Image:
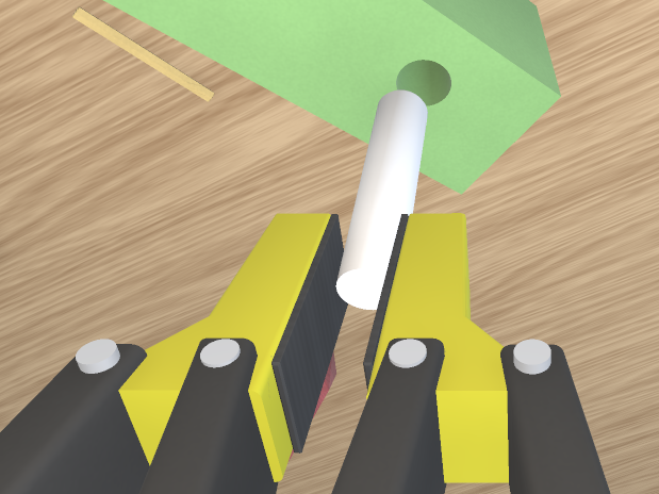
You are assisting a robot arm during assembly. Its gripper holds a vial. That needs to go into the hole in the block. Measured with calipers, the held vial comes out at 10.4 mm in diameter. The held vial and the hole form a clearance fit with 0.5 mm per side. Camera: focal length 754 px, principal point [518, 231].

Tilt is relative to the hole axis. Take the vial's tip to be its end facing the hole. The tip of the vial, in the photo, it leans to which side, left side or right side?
right
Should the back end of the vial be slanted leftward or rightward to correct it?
It should be slanted rightward.
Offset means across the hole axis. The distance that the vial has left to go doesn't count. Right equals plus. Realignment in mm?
4.5 mm
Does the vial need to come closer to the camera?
Yes.
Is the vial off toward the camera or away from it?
away
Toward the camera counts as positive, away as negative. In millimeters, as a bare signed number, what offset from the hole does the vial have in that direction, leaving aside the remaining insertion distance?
-4.2
